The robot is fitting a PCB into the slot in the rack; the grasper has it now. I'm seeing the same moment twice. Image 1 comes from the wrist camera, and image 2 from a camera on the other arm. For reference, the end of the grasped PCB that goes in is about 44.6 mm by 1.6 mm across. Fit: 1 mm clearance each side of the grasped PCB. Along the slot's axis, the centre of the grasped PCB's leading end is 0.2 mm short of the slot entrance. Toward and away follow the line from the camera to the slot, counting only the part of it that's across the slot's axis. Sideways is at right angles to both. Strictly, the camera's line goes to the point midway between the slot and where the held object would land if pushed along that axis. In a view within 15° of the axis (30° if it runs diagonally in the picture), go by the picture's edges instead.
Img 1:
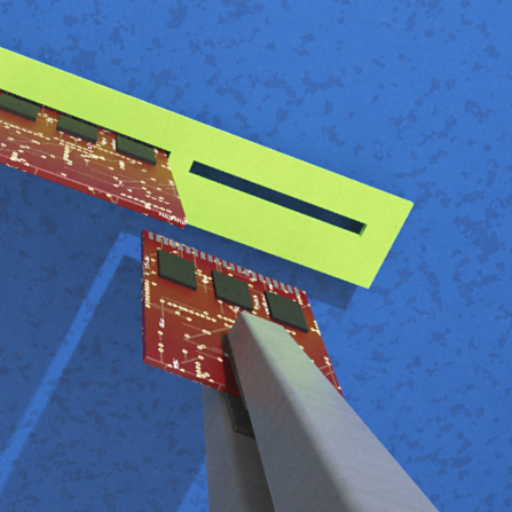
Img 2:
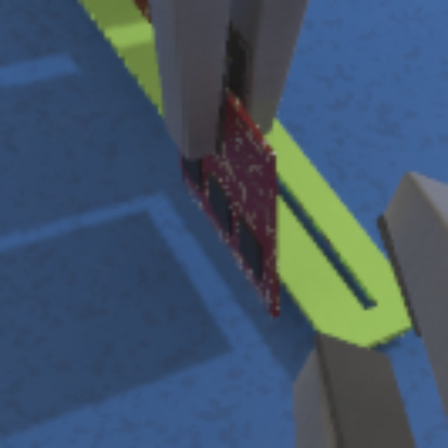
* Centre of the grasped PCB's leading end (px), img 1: (223, 262)
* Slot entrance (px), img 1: (278, 199)
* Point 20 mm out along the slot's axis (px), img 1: (297, 226)
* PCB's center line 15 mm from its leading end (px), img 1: (229, 293)
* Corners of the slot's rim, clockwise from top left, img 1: (193, 159), (367, 224), (361, 237), (187, 173)
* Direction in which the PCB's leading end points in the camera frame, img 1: [0.04, -0.44, 0.90]
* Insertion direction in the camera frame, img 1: [0.00, -0.34, 0.94]
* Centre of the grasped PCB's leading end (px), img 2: (228, 246)
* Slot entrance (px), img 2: (317, 235)
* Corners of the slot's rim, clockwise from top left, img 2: (260, 170), (273, 166), (378, 304), (365, 310)
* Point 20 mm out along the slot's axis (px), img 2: (327, 176)
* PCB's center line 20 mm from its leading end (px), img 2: (225, 191)
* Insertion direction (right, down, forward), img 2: [-0.02, 0.72, 0.69]
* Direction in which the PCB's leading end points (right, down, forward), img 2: [0.09, 0.68, 0.72]
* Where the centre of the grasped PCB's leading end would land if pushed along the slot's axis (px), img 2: (228, 247)
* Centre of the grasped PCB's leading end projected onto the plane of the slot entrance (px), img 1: (223, 262)

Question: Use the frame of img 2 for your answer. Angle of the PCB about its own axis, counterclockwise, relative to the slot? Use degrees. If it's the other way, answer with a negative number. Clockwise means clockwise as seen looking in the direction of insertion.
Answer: -2

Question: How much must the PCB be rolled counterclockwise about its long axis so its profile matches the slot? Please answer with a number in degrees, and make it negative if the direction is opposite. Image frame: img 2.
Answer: 2

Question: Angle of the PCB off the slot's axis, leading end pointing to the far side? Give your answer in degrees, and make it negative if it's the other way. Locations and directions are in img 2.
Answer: 4

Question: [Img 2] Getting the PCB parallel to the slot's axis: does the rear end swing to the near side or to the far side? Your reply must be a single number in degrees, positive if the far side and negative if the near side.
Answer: 4

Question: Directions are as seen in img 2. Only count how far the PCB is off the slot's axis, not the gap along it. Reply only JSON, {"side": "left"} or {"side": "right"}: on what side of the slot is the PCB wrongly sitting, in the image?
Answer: {"side": "left"}

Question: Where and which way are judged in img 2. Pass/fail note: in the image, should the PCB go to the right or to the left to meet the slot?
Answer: To the right

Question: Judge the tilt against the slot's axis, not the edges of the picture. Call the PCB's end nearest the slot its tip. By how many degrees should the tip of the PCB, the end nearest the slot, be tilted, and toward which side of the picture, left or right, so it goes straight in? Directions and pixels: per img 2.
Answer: 5° to the left

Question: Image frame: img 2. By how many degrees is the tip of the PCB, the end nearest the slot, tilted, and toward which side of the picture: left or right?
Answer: 5° to the right

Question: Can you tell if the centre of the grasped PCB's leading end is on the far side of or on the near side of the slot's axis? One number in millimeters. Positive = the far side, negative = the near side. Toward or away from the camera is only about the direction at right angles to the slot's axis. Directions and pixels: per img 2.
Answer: -7.0

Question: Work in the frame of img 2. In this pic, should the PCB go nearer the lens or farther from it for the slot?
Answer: Farther

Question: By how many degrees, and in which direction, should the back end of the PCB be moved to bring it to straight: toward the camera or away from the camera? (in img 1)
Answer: 4°, toward the camera
